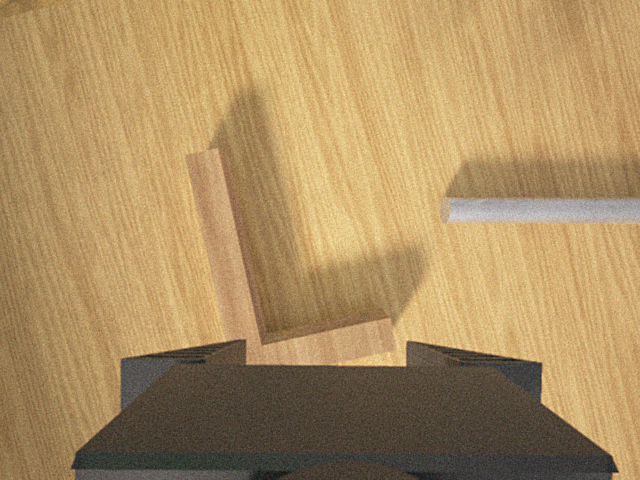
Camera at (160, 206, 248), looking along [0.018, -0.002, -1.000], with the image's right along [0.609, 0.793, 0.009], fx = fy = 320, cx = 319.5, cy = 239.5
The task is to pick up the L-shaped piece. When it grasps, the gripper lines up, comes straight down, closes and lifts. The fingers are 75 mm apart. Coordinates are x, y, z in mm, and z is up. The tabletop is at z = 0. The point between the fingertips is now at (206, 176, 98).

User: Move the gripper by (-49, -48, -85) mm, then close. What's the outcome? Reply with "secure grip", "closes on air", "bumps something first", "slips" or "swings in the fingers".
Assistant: secure grip

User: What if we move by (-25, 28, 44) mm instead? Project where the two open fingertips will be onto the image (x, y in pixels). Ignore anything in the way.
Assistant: (239, 288) and (465, 290)

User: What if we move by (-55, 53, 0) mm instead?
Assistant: (263, 188) and (423, 190)

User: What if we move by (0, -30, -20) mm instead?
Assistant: (210, 371) and (351, 373)

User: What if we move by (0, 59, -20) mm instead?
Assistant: (342, 269) and (483, 271)
